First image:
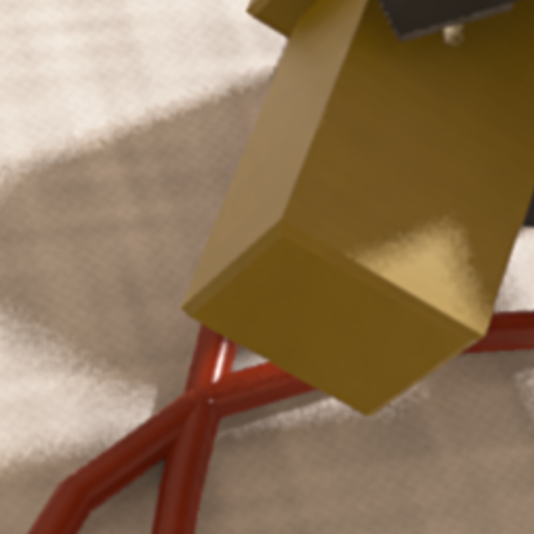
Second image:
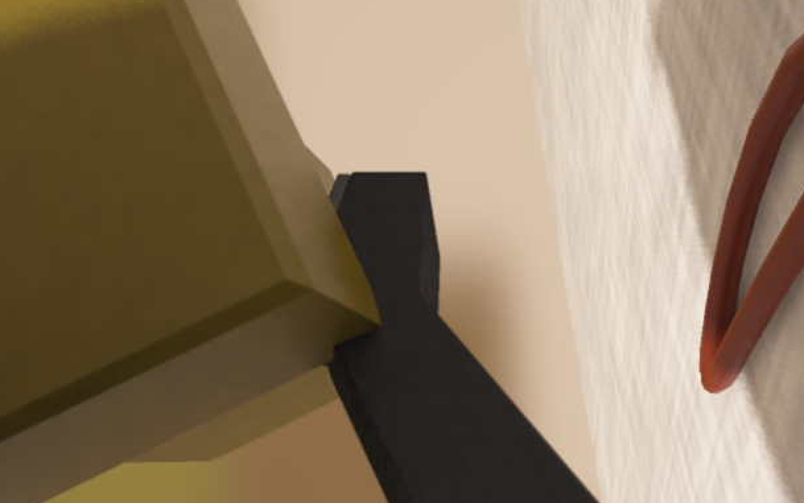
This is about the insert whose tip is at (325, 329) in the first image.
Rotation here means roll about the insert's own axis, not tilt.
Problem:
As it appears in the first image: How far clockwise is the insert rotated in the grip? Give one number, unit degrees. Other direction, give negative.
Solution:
27
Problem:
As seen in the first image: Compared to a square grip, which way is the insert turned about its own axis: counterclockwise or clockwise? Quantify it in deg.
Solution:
clockwise, 27°
